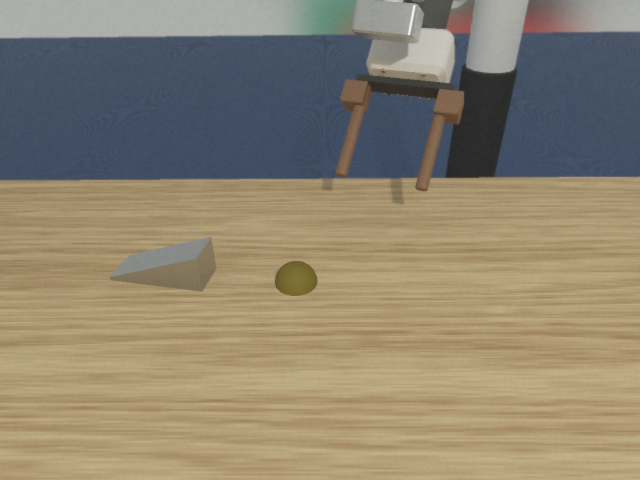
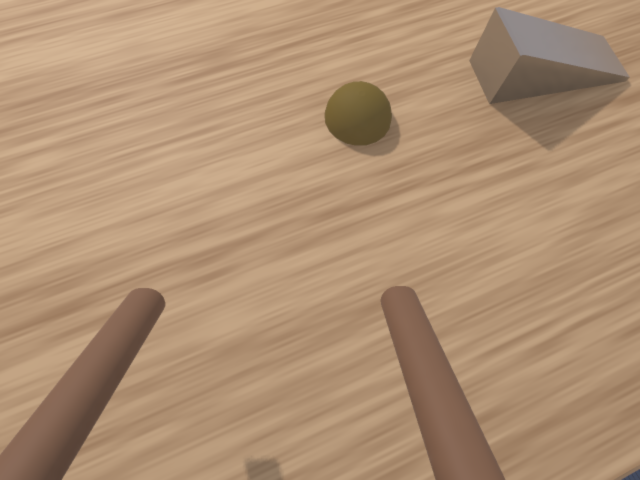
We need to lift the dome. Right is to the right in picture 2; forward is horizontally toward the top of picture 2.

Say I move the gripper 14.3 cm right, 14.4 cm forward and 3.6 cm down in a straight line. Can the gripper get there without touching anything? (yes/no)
no
